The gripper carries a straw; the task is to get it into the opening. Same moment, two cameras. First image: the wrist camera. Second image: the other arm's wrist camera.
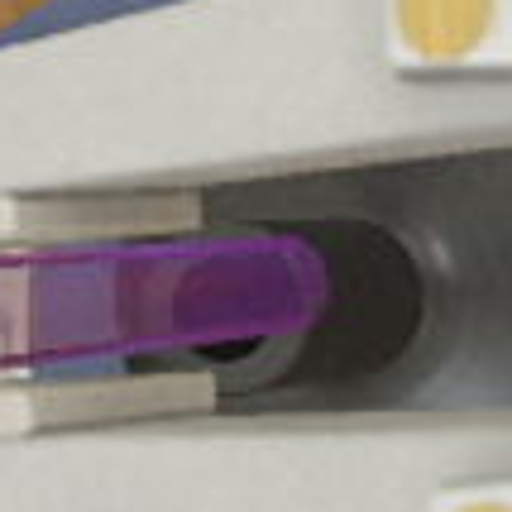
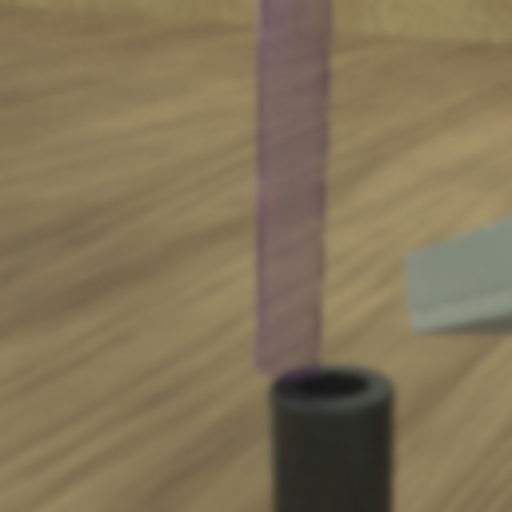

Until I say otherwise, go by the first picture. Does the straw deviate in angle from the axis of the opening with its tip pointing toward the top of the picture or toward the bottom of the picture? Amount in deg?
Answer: 0 deg
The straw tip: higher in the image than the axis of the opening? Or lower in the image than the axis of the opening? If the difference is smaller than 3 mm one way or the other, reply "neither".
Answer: neither
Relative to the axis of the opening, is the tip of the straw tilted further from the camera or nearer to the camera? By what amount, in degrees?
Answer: Nearer, 3 deg
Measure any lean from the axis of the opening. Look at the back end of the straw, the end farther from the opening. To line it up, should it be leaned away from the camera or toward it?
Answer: Toward it
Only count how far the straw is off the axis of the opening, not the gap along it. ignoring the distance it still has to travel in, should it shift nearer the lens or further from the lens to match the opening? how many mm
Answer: further from the lens, 6 mm
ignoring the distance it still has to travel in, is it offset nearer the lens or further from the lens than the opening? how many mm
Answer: nearer the lens, 6 mm
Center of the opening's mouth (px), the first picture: (222, 309)
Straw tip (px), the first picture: (283, 284)
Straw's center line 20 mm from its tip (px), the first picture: (175, 295)
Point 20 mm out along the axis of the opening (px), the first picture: (124, 318)
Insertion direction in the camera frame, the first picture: [0.53, -0.02, 0.84]
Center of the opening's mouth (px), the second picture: (332, 384)
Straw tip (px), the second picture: (288, 366)
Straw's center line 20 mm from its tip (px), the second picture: (291, 202)
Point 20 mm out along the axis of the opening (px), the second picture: (330, 217)
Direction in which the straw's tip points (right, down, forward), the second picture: [-0.07, 0.90, 0.43]
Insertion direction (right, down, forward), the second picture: [-0.02, 0.92, 0.40]
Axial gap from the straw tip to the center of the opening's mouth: 1 mm
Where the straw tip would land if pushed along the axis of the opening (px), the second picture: (288, 374)
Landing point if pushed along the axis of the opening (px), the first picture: (288, 283)
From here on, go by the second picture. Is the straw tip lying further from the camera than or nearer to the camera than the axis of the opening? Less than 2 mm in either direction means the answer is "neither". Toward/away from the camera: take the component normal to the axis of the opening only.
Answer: Further
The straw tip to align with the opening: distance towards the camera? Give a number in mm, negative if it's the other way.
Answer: 3
